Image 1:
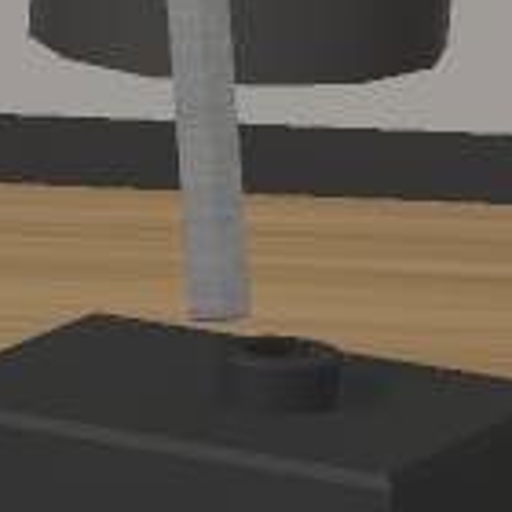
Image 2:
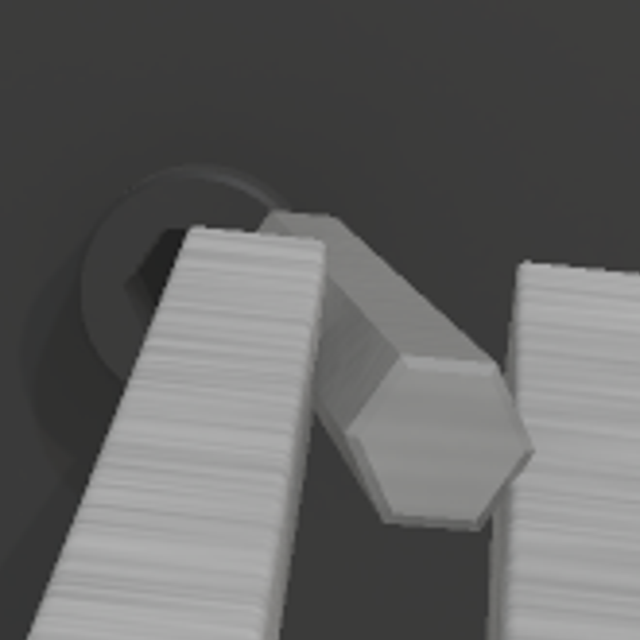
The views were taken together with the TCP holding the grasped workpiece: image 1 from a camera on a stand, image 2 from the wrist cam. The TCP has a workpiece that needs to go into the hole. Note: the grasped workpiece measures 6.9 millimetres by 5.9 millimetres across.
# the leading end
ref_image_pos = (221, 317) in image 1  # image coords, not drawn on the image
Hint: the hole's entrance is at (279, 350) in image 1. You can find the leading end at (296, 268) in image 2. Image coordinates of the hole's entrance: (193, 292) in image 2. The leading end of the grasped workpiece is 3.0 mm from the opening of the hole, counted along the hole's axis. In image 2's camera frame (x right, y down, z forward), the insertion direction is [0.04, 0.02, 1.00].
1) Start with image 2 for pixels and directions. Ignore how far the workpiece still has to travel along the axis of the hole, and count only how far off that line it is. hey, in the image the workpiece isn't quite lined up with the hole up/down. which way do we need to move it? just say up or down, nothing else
down
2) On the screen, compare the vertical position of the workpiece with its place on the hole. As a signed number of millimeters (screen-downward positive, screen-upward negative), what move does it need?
+1.6 mm
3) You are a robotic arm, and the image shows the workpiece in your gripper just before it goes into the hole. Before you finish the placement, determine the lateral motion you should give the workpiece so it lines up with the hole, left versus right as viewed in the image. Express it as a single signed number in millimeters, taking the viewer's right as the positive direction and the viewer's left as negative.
-5.8 mm
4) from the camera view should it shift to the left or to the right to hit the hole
to the left
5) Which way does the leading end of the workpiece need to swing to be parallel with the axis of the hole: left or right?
right
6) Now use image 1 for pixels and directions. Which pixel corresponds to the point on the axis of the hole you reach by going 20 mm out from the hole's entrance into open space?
(291, 155)
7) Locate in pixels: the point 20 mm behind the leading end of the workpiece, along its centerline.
(206, 120)
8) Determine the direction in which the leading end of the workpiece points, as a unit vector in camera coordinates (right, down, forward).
[0.11, 0.97, 0.22]
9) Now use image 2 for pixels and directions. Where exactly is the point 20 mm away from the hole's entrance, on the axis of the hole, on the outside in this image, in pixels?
(158, 338)
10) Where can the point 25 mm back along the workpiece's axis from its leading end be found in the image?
(344, 326)
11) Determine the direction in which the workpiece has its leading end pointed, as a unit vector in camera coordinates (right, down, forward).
[-0.10, 0.01, 1.00]
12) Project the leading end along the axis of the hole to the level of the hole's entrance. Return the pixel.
(299, 262)
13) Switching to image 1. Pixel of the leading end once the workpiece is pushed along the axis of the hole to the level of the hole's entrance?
(219, 345)
